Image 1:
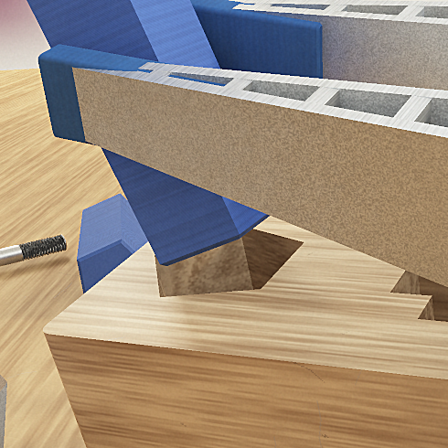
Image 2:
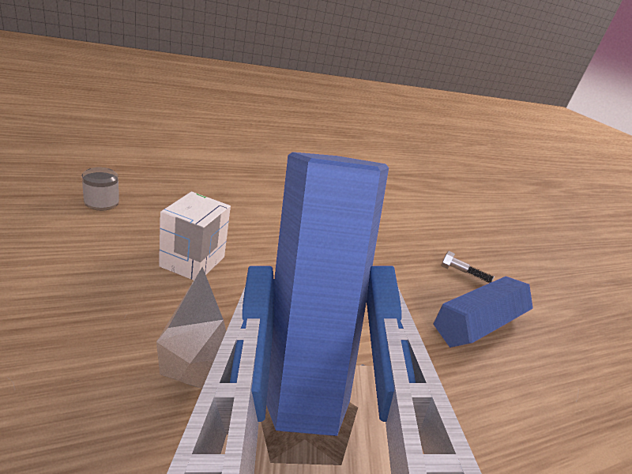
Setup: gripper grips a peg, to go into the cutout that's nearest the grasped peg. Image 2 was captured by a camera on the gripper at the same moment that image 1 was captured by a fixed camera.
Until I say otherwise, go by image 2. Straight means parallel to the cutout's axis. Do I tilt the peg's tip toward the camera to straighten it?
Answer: No.

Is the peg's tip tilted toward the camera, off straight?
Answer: Yes.

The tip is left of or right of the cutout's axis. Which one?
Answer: left

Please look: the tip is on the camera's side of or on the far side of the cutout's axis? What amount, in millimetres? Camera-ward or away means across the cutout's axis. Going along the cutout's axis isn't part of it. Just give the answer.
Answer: 0.0 mm

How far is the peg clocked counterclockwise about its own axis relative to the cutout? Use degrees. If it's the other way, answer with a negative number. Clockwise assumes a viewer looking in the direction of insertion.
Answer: 0.6

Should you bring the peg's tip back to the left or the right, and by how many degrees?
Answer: The right, 4.1°

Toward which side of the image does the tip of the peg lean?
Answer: Left
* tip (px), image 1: [216, 237]
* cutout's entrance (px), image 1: [224, 260]
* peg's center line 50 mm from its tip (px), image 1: [108, 8]
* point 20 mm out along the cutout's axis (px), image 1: [203, 175]
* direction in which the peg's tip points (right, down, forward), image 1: [0.37, 0.87, 0.32]
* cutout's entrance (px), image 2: [307, 420]
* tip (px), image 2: [305, 408]
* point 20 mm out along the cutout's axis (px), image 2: [309, 379]
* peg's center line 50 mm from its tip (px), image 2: [326, 261]
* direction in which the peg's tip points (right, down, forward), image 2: [-0.13, 0.96, 0.24]
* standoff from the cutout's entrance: 6.0 mm
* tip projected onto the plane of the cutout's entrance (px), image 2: [305, 420]
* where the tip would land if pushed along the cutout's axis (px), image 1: [222, 261]

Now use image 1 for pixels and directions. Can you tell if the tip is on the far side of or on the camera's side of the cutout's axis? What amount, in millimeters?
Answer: camera's side, 0.5 mm

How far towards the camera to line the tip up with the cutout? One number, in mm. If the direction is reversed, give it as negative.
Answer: -0.5
